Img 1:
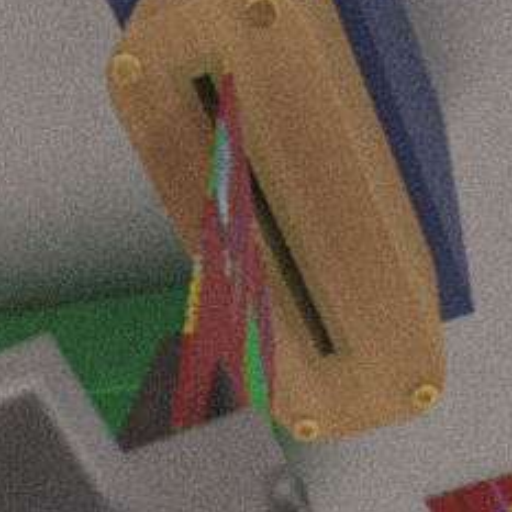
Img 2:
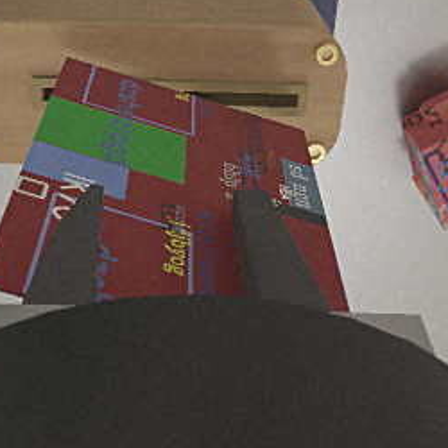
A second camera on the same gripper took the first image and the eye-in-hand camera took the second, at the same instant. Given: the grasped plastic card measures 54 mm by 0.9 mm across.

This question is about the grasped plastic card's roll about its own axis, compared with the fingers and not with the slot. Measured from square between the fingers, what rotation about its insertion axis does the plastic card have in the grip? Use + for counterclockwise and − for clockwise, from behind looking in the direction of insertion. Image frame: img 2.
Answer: -16°
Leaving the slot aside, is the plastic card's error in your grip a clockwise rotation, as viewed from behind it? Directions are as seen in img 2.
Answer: Yes
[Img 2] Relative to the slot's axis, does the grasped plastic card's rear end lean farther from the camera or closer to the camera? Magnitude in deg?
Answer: farther, 1°
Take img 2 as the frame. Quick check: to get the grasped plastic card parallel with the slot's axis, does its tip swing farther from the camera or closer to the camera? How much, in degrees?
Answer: farther, 1°
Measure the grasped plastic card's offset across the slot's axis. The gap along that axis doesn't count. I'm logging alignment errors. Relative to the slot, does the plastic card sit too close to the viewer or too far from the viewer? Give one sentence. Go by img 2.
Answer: It sits too close to the viewer.
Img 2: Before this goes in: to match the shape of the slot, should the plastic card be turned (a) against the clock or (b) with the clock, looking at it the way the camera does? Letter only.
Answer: a
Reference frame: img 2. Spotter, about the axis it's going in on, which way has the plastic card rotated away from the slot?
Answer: Clockwise
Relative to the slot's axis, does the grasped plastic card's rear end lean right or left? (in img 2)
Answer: left
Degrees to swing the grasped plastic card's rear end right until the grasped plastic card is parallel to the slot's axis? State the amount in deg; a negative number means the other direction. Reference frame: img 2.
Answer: 3
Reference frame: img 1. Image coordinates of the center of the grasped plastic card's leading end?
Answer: (252, 216)
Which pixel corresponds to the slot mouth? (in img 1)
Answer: (268, 225)
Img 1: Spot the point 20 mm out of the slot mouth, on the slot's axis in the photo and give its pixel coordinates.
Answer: (260, 285)
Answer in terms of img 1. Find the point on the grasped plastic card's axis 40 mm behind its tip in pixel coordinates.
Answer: (241, 360)
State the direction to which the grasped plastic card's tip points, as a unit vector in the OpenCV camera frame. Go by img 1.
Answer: [0.08, -0.61, 0.79]
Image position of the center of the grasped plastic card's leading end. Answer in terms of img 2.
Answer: (185, 95)
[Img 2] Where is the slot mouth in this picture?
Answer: (170, 97)
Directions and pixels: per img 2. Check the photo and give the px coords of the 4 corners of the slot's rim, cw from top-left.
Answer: (41, 87), (299, 94), (297, 107), (41, 101)
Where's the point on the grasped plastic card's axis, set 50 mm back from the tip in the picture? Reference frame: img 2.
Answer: (181, 206)
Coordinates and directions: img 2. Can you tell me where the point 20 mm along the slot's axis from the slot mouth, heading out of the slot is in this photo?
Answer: (172, 134)
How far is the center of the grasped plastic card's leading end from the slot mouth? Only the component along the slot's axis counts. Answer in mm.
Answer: 2 mm
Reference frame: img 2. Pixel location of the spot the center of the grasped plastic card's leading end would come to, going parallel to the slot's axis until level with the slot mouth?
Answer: (185, 92)
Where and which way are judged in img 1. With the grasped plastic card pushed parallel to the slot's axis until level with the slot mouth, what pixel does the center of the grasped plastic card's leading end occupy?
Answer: (253, 211)
